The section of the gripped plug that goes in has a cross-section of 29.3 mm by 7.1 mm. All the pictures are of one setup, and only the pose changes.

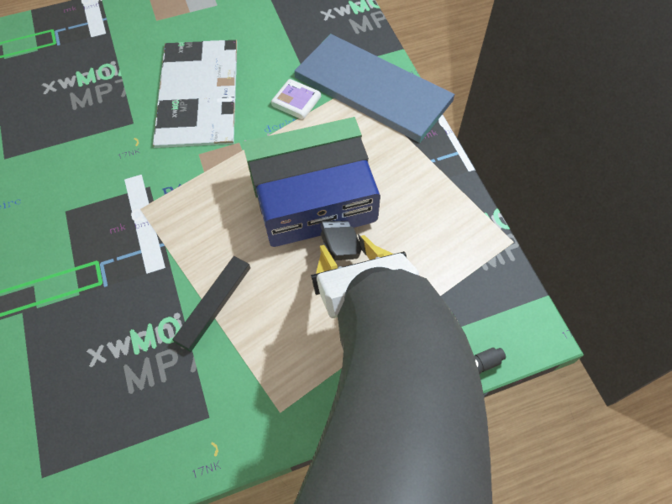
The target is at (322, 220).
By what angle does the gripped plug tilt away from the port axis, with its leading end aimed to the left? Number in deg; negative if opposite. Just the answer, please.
2

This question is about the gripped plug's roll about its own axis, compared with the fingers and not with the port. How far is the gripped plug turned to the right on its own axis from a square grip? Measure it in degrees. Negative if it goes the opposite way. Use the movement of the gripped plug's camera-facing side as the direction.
20

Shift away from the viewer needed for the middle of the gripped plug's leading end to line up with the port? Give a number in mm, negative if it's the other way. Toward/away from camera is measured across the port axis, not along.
-11
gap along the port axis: 1 mm

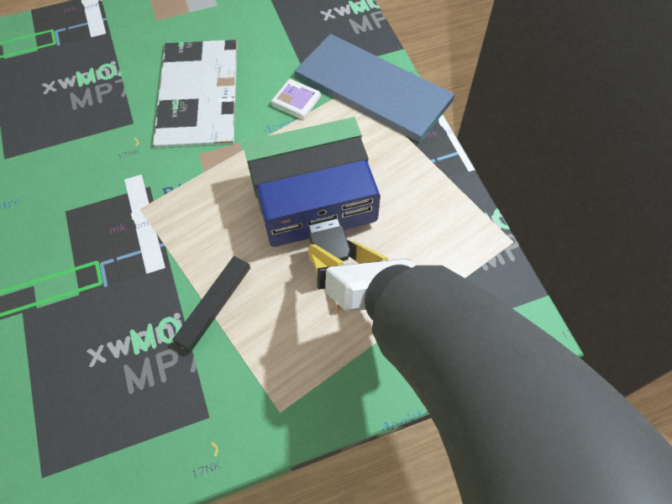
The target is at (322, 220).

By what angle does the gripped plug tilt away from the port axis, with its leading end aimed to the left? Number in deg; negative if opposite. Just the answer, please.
0

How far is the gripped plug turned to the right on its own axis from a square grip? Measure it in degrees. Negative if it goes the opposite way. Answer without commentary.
-18

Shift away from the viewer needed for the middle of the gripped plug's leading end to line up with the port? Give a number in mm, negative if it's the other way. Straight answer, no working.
0
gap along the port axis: 4 mm

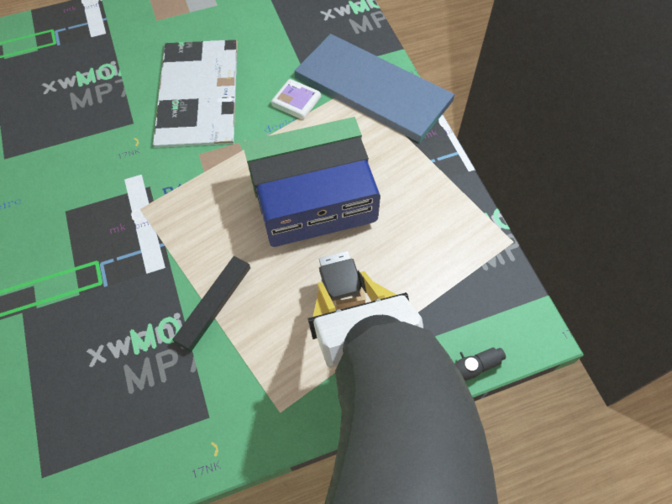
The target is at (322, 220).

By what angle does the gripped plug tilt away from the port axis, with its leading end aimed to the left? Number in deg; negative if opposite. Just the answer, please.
0

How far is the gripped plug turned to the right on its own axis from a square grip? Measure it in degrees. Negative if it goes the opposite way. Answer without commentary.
0

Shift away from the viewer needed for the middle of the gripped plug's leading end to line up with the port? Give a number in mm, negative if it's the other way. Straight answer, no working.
0
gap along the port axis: 42 mm

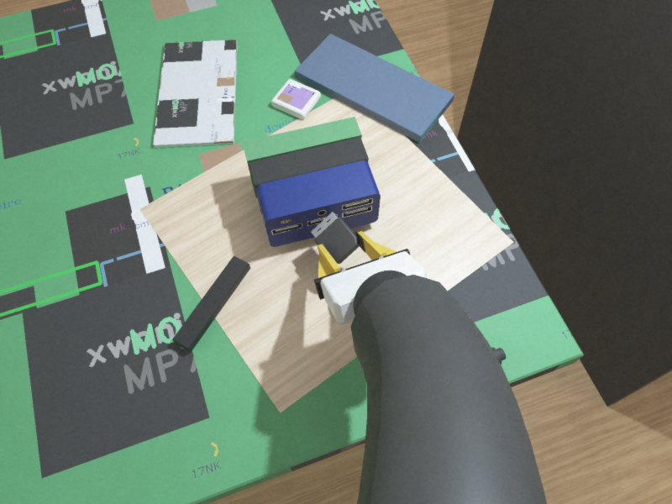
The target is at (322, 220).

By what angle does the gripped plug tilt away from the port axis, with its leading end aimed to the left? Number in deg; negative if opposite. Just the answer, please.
19

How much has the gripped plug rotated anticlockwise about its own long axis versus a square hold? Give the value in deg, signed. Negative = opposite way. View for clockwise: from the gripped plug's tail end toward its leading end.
26

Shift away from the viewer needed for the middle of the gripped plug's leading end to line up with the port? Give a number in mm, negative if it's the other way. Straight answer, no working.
6
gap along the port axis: 7 mm

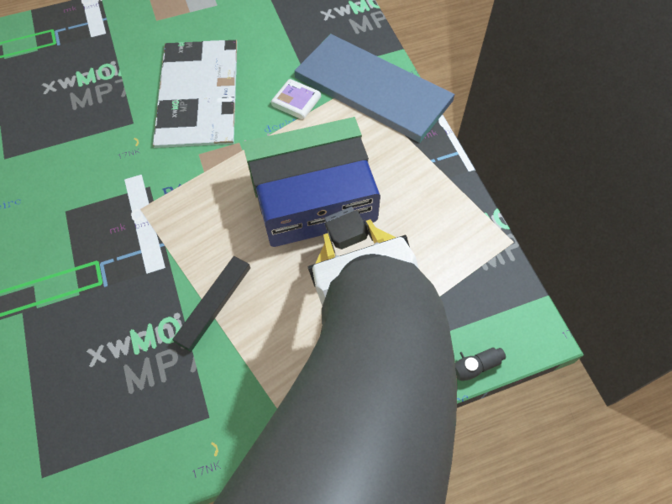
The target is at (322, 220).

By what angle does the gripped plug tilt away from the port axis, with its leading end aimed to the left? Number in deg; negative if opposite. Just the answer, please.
6

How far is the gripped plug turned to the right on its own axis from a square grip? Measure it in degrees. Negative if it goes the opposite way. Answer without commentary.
-1

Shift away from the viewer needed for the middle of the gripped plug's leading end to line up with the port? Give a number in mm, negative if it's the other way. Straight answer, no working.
9
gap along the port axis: 5 mm

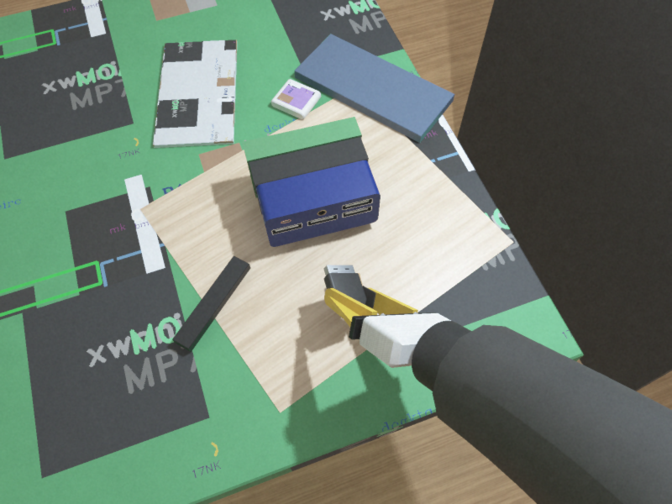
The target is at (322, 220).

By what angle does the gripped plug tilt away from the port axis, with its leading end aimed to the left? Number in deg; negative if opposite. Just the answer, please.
0

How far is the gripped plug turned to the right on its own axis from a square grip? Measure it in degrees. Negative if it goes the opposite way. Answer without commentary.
0

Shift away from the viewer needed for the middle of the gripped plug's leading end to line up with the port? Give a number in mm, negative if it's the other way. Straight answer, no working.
9
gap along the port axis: 59 mm

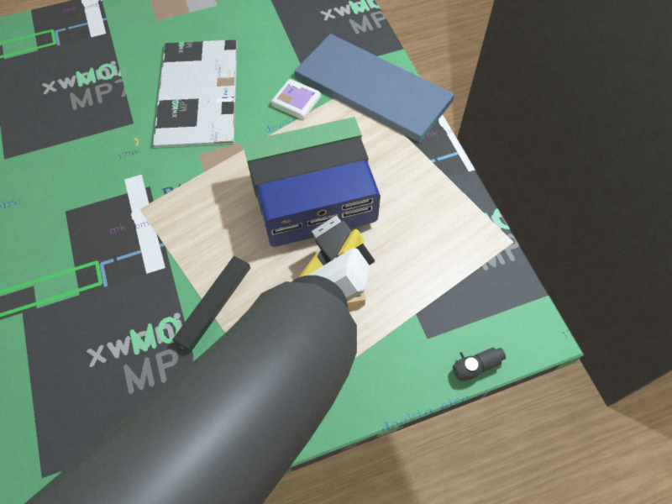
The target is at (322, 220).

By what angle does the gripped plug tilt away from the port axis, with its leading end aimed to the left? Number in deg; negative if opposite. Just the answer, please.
18

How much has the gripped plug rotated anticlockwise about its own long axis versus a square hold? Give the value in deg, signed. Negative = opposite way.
-25

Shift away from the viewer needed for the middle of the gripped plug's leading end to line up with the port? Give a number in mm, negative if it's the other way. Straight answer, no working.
10
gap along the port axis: 11 mm

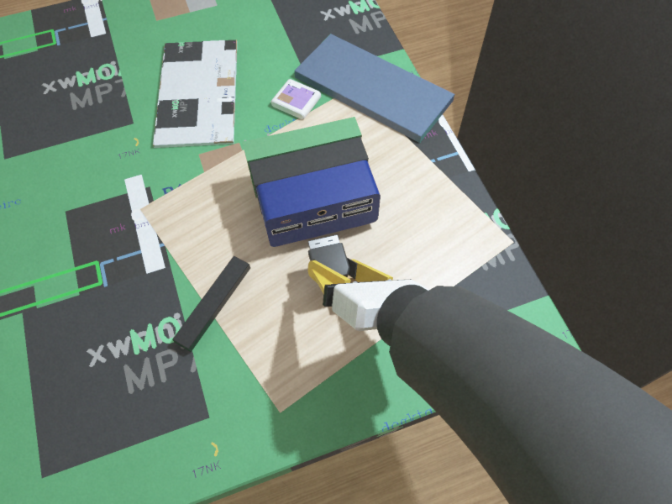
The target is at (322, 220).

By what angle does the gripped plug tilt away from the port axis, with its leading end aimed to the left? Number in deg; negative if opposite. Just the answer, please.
-1

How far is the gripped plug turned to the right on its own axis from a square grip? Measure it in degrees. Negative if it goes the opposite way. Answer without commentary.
-22

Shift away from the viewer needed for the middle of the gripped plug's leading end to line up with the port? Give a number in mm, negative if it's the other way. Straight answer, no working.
4
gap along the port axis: 23 mm
